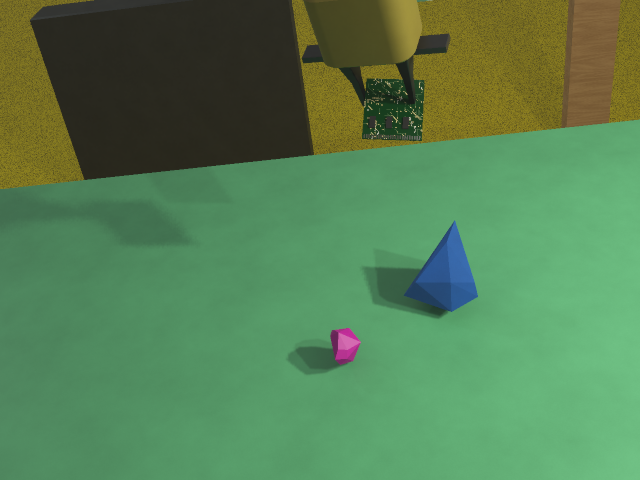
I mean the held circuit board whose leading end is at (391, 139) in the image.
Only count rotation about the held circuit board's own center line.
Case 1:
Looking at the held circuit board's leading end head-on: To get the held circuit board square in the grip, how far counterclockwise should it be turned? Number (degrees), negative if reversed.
15
